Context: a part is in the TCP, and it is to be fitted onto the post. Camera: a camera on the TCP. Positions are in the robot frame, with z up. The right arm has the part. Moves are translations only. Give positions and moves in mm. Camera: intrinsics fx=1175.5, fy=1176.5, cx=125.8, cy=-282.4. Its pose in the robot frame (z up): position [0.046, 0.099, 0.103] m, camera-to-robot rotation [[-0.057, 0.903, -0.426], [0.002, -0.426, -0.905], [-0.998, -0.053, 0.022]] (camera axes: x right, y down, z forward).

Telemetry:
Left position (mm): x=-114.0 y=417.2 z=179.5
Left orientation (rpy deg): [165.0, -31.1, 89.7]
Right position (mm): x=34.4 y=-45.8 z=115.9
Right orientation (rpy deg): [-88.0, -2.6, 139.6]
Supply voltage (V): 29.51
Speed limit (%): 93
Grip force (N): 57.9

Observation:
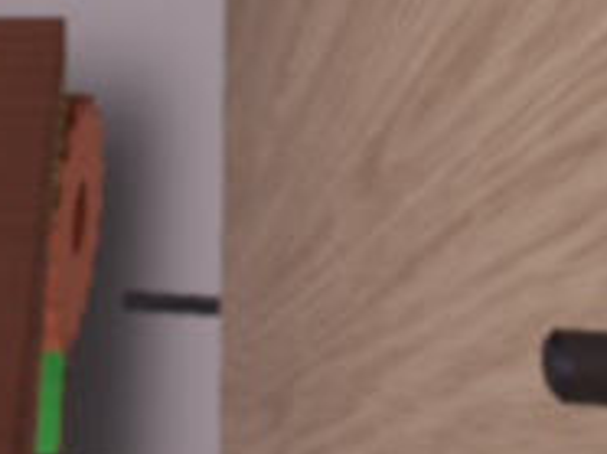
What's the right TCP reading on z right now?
115.9
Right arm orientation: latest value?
[-88.0, -2.6, 139.6]
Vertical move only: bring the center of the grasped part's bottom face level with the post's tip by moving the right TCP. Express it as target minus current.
x=0.0 y=0.0 z=-45.4
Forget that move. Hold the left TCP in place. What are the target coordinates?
x=-114.0 y=417.2 z=179.5
